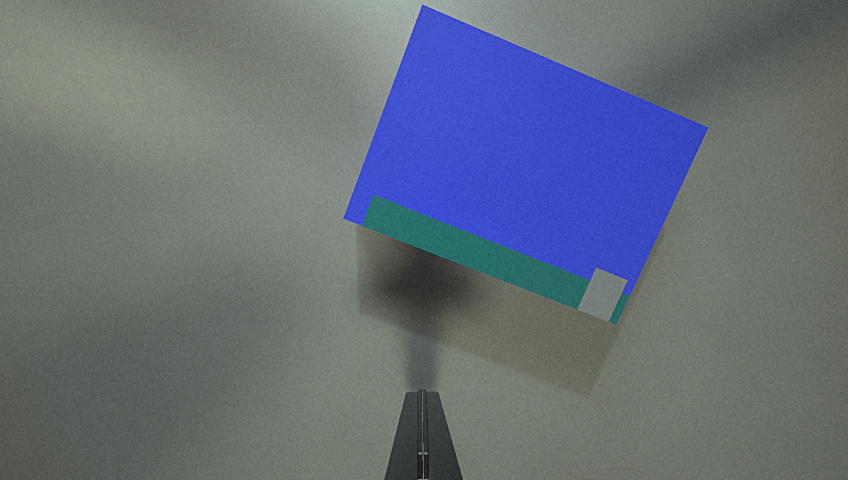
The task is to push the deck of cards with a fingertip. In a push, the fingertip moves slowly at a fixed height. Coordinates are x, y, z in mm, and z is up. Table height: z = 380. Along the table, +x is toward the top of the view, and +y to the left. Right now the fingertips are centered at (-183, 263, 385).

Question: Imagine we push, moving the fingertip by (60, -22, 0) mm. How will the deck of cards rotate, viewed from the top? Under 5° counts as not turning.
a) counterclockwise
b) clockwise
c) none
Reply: c
